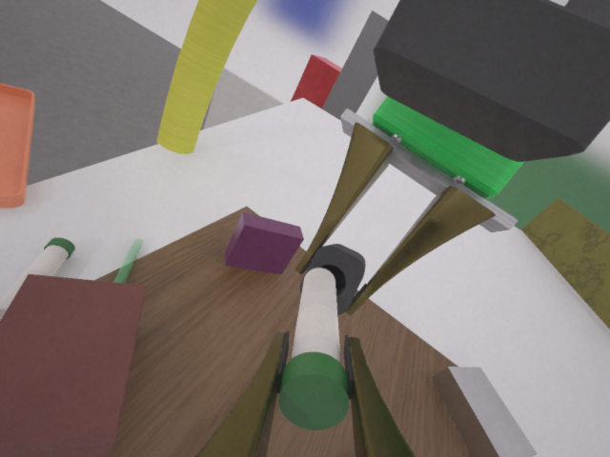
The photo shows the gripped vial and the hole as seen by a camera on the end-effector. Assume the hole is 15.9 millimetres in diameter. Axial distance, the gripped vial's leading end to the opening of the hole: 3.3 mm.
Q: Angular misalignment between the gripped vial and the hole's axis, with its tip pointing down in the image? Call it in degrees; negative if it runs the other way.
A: -18
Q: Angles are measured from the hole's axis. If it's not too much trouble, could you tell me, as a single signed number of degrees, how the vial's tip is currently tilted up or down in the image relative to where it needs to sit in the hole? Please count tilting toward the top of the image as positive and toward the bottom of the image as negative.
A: +18°
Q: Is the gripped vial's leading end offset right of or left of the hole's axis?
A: Left
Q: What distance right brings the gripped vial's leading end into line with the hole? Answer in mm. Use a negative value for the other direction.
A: 3.9
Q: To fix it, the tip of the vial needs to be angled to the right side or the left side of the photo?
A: It needs to be angled to the right side.
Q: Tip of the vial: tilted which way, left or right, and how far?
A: 8° to the left
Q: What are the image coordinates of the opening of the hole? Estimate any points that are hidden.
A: (329, 281)
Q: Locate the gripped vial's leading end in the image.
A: (319, 281)
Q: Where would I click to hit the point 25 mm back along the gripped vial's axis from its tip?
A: (318, 311)
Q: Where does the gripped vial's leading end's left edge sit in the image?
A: (305, 281)
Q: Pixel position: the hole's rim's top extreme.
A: (329, 264)
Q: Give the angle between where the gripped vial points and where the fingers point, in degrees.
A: 0
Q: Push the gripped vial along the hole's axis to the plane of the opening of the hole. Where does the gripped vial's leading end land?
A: (320, 280)
